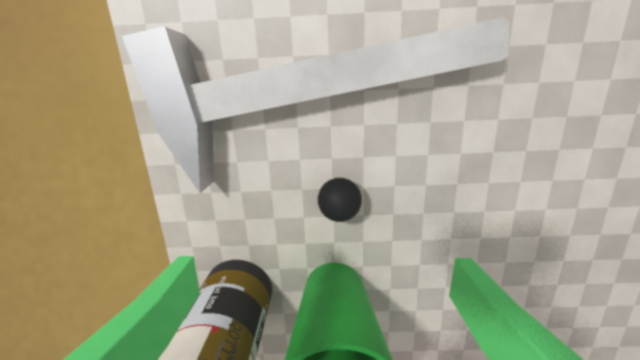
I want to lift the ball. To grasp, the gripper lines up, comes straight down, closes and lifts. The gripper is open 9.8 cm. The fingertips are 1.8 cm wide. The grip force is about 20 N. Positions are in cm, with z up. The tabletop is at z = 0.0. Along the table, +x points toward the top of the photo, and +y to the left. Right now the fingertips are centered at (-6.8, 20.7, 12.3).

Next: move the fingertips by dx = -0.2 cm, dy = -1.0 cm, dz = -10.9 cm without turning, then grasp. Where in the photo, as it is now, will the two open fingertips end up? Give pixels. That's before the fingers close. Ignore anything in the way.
(272, 186) and (403, 186)

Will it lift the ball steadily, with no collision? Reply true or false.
true

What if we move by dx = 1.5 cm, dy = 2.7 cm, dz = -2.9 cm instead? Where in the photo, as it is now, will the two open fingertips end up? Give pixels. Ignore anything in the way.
(162, 208) and (372, 209)

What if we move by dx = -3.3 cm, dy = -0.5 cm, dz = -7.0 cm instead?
(256, 251) and (405, 251)
